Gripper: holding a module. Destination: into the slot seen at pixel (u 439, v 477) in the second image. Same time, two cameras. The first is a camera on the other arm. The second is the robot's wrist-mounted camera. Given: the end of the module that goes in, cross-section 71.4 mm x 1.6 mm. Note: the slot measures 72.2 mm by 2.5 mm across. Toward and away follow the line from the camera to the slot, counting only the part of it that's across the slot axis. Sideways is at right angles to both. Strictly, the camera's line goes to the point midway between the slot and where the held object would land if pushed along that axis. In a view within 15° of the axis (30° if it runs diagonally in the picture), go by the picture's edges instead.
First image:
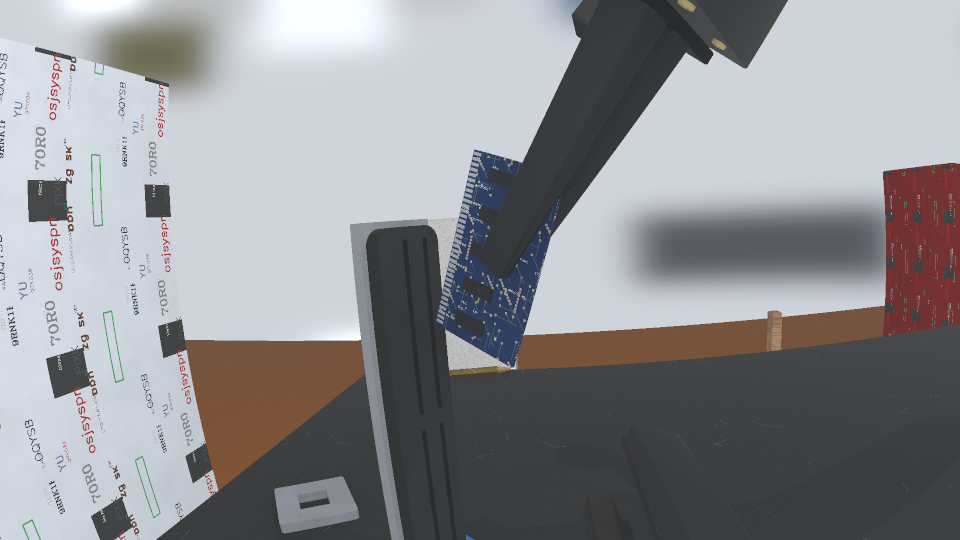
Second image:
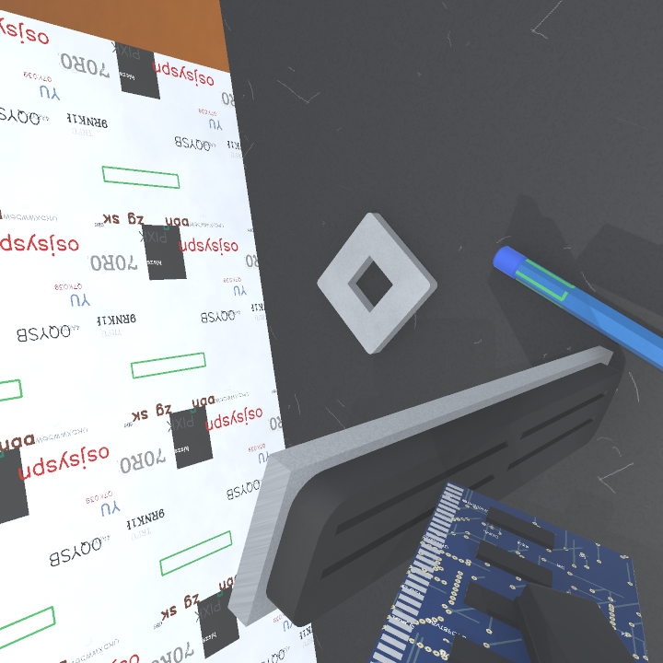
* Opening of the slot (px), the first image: [431, 325]
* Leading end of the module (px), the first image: [454, 239]
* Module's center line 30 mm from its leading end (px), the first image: [516, 266]
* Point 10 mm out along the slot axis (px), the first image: [449, 327]
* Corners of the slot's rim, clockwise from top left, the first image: [422, 239], [426, 238], [441, 405], [437, 406]
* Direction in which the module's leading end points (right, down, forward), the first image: [-0.75, -0.35, 0.57]
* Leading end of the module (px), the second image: [408, 569]
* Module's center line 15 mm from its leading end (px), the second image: [493, 610]
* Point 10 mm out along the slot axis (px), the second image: [477, 503]
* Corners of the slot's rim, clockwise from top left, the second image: [340, 524], [510, 438], [507, 446], [336, 534]
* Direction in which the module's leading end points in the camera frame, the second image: [-0.90, -0.34, 0.27]
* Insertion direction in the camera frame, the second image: [-0.71, -0.42, 0.57]
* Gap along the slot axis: 14.8 mm
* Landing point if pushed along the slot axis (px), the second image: [345, 518]
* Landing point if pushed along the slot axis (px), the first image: [428, 241]

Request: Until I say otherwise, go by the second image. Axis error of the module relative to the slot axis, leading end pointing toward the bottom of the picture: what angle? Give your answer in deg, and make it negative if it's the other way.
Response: 12

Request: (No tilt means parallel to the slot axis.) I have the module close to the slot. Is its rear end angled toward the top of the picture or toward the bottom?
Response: Top

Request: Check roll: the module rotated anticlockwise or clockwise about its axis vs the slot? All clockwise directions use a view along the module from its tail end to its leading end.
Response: Clockwise

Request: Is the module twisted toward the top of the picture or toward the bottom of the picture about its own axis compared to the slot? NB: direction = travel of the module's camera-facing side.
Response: Up

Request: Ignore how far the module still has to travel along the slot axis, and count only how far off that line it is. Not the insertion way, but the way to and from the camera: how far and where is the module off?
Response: 29.4 mm too close to the camera

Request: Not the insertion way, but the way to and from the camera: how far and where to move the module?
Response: 29.4 mm farther from the camera

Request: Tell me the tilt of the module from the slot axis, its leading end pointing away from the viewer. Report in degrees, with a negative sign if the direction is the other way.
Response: -17

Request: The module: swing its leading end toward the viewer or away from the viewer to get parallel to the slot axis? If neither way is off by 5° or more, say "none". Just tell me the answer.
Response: Away

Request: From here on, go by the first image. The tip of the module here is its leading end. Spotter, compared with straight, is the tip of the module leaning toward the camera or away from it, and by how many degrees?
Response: Toward the camera, 5°

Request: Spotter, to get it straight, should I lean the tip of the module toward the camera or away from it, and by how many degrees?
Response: Away from the camera, 5°
